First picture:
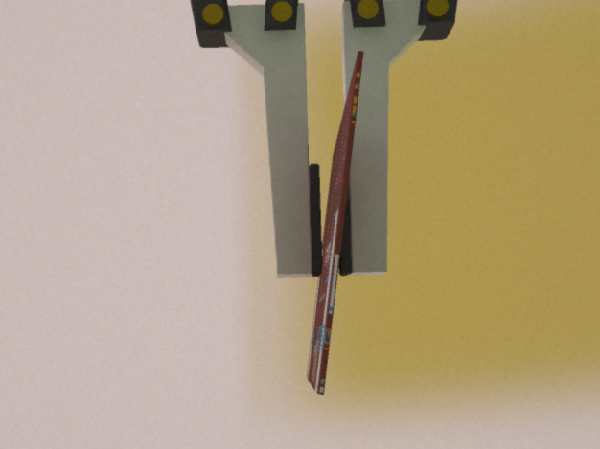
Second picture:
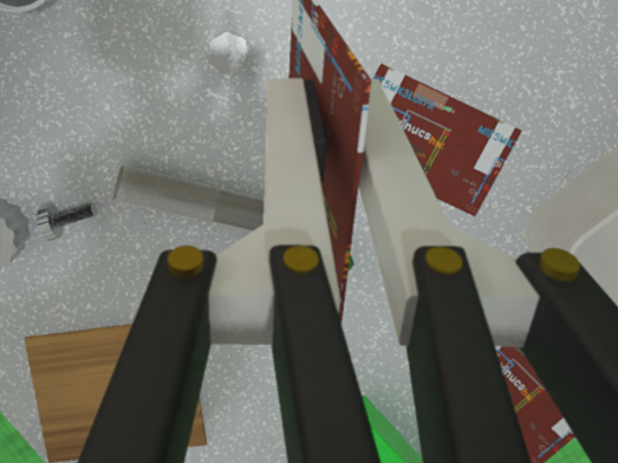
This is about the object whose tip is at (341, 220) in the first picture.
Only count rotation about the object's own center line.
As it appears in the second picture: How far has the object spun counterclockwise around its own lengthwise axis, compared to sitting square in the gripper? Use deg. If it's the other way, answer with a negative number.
8
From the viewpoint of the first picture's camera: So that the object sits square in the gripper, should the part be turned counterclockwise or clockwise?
counterclockwise
